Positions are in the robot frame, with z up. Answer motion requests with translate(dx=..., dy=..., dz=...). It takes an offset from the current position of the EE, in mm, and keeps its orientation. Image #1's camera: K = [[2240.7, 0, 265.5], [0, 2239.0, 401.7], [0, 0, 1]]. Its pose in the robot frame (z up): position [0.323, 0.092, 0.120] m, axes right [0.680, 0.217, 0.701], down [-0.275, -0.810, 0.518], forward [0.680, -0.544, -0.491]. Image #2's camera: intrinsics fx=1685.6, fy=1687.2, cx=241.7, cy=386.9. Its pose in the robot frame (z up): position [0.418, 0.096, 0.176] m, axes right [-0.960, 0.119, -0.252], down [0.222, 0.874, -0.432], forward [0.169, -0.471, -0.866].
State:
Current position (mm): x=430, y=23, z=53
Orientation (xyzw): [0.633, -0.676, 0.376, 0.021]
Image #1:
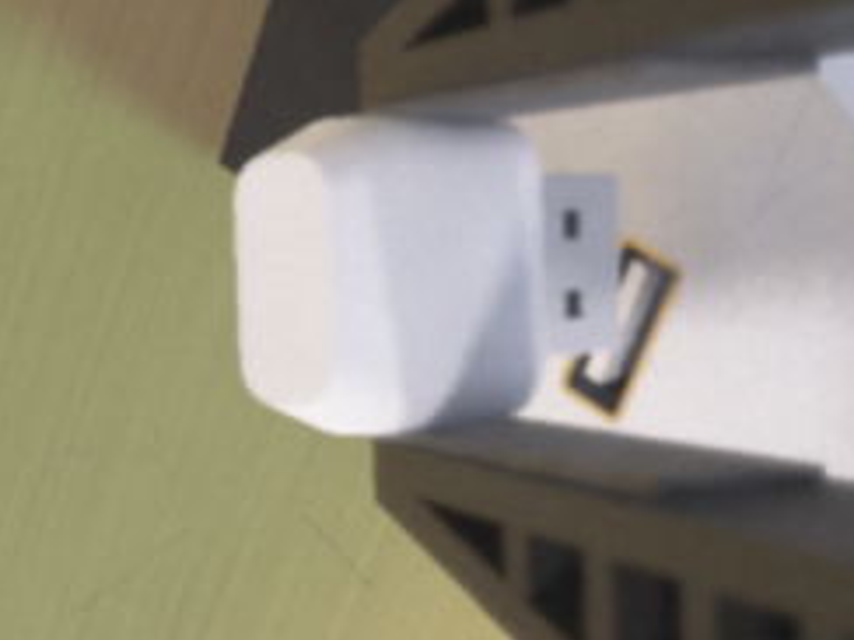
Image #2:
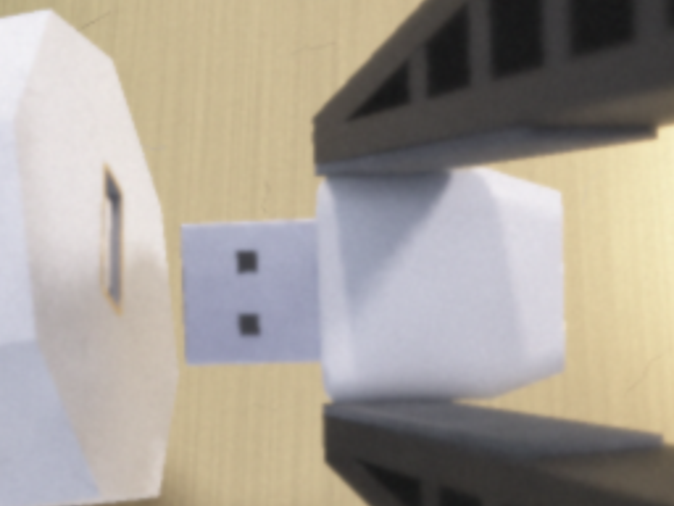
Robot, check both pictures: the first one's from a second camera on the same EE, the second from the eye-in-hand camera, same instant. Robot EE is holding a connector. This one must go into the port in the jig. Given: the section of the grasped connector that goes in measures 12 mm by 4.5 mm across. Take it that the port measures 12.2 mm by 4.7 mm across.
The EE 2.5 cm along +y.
translate(dx=0, dy=25, dz=0)
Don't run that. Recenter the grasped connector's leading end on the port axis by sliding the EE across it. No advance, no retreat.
translate(dx=-1, dy=-6, dz=1)
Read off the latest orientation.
[0.633, -0.676, 0.376, 0.021]
